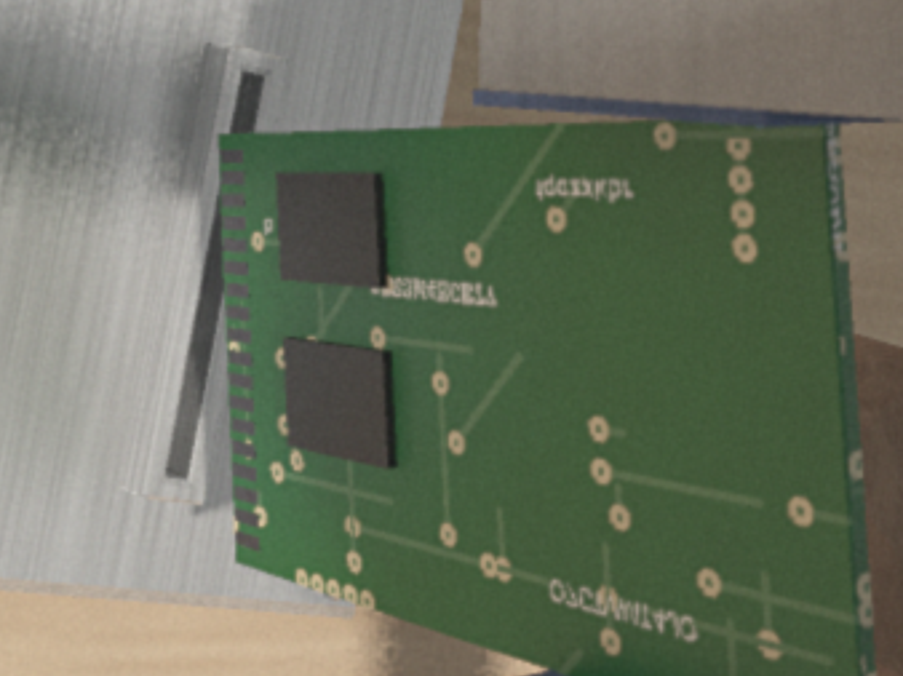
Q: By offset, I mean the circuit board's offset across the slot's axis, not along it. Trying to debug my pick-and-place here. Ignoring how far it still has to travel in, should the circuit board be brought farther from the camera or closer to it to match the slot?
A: Farther
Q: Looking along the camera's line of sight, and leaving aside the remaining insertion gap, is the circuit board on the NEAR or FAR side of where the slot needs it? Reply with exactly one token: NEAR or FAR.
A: NEAR
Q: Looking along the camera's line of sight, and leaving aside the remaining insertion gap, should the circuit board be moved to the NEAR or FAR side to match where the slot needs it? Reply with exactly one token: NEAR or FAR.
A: FAR
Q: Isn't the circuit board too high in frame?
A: No
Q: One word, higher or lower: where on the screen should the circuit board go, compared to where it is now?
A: higher
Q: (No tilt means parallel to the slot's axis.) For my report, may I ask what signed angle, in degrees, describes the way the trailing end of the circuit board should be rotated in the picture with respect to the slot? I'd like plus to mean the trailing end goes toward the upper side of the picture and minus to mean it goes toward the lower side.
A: -5°
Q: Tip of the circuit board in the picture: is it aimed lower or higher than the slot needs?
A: lower
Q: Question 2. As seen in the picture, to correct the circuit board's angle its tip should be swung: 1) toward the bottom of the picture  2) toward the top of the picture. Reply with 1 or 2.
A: 2
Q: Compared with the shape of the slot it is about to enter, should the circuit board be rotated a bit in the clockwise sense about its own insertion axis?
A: Yes
